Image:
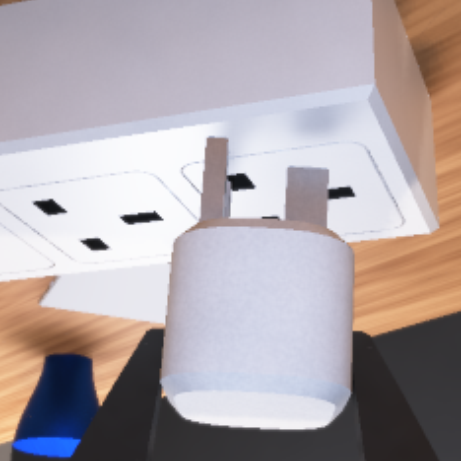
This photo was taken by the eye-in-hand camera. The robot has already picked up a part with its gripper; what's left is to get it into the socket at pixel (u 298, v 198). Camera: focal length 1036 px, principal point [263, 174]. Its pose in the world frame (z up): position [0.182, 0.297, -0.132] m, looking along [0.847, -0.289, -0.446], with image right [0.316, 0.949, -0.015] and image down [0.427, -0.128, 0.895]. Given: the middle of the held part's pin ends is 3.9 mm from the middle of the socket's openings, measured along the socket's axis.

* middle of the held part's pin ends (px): [268, 167]
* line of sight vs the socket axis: 65°
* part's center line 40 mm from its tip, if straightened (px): [266, 370]
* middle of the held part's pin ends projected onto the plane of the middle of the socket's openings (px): [269, 149]
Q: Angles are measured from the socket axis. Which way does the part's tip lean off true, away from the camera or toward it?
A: Toward
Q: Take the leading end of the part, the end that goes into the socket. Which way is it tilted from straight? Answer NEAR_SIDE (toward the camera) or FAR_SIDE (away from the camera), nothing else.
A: NEAR_SIDE
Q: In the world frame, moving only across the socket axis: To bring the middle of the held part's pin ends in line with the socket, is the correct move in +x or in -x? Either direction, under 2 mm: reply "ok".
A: +x
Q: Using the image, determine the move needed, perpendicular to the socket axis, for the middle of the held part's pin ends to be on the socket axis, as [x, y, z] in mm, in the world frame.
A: [22.8, -1.0, 0.0]
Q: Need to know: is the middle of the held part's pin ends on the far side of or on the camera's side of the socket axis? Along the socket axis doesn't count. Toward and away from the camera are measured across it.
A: camera's side
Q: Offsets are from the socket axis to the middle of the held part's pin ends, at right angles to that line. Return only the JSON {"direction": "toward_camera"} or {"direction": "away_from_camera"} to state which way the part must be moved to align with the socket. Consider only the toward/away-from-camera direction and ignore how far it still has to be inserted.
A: {"direction": "away_from_camera"}
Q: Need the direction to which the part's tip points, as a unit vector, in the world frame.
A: [-0.07, 0.07, -1.00]
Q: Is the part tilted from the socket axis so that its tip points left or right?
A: right
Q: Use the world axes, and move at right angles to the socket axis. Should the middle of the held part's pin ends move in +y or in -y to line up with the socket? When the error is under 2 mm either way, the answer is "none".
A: none
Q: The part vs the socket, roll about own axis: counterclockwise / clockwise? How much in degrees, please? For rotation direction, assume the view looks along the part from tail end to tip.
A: clockwise, 19°
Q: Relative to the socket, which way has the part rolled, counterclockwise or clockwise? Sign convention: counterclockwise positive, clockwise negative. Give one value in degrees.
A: -19
